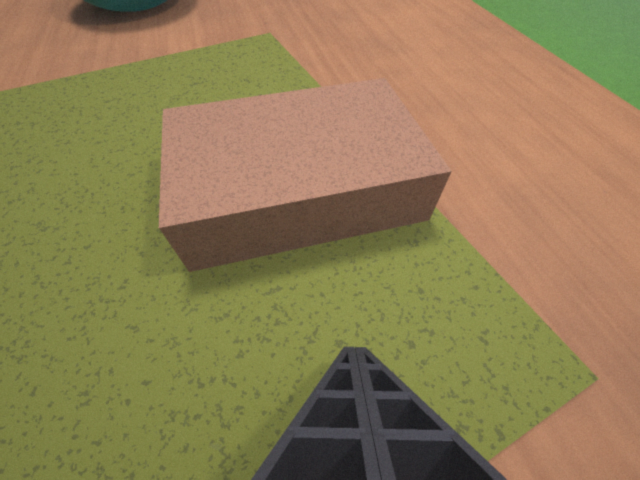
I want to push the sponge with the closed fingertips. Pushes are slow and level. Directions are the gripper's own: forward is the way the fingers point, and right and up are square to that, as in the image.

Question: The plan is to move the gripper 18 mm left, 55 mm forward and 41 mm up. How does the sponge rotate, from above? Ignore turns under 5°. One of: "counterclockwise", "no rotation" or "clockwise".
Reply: no rotation

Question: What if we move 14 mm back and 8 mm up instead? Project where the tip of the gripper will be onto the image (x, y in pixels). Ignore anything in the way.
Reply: [360, 375]

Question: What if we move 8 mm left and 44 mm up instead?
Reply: [332, 222]

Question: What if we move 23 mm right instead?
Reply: [430, 364]

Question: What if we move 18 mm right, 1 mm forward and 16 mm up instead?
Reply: [417, 316]

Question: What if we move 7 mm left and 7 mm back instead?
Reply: [329, 378]
